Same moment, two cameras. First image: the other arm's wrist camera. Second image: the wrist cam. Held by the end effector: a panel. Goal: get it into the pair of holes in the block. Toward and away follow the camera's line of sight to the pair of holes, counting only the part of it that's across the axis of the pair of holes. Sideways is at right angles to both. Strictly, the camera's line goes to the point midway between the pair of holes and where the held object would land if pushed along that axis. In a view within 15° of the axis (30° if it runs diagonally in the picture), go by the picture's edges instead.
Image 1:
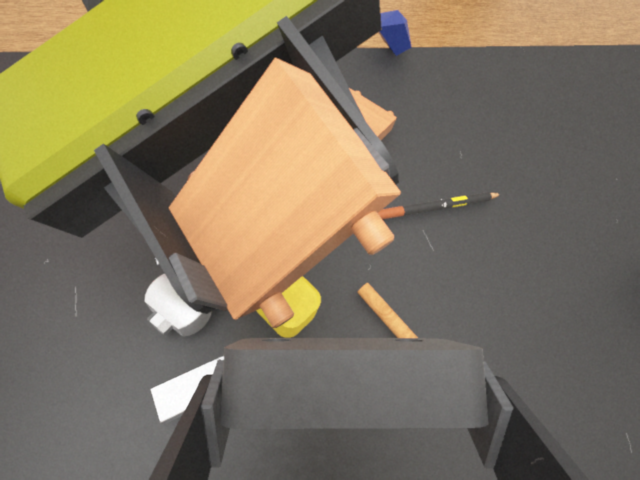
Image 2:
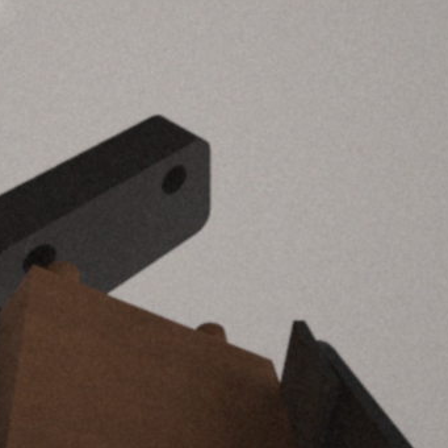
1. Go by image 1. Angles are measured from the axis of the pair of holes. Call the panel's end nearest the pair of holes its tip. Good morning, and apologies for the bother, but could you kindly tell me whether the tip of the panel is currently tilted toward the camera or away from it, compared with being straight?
Toward

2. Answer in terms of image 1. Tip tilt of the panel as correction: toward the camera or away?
As correction, the tip should be tilted 2° away from the camera.

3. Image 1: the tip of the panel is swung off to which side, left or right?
right

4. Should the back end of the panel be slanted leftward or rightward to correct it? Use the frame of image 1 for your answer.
It should be slanted rightward.

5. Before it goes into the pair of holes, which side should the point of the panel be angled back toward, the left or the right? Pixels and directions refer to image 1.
It should be angled back toward the left.

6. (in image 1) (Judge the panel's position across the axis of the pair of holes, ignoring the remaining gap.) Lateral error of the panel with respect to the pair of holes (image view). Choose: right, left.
Left

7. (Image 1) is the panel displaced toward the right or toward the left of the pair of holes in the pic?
toward the left

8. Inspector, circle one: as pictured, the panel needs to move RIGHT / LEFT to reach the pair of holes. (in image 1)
Right

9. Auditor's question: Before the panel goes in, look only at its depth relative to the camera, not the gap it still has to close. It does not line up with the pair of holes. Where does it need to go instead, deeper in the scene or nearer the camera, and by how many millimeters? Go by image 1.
Deeper in the scene, 12.8 mm

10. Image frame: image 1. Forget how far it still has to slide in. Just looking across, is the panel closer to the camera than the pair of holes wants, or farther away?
closer

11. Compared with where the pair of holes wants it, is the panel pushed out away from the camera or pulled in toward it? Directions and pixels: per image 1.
Pulled in
